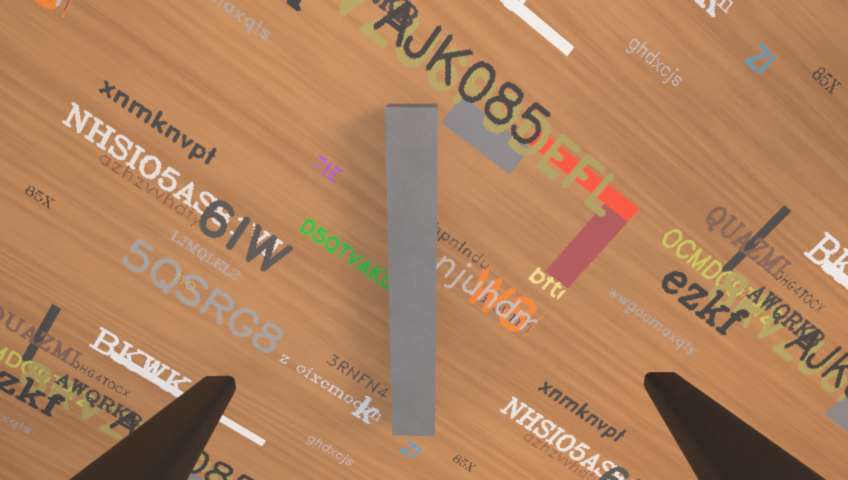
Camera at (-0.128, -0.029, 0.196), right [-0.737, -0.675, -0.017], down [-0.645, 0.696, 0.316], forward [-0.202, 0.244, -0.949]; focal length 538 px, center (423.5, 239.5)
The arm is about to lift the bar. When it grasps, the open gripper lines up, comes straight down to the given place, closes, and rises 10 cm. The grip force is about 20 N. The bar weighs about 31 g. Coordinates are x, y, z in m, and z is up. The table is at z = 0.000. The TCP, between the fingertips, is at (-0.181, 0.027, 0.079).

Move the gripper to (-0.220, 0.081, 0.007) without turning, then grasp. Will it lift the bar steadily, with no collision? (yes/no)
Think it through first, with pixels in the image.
Open fingertips: (293, 422) and (540, 420)
Their height above the table: 0.007 m
Way in: clear.
The fingers overlap it by 0.008 m from their tips.
Width at the pads: 0.017 m
Once gripped, the pads press on it head-on.
Weight: about 31 g
Center of mass: (413, 280), 0.064 m horizontally from the middle of where it's gripped
The pads can hold that.
Answer: yes

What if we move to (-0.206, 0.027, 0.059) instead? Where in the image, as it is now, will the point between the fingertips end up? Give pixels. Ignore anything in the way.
(499, 394)

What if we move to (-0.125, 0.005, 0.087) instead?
(309, 177)

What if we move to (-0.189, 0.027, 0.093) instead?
(461, 436)

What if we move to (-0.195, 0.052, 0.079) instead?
(411, 473)

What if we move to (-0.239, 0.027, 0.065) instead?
(578, 469)

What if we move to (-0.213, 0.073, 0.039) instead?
(414, 453)
